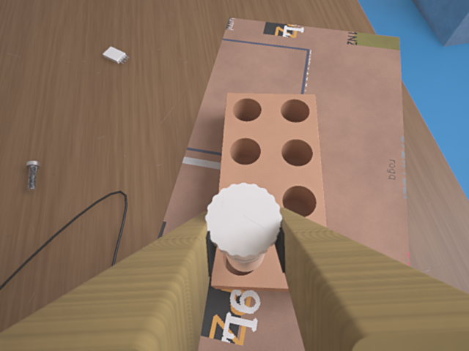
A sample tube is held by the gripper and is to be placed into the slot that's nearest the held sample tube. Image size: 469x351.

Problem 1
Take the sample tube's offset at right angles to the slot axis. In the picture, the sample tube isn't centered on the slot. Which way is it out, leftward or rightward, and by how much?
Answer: Rightward, 3.7 mm
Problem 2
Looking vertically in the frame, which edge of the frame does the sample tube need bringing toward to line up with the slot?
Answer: The top edge
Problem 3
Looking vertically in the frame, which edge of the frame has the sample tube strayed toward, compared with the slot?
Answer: The bottom edge
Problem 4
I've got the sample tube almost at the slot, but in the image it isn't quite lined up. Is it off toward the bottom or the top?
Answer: bottom
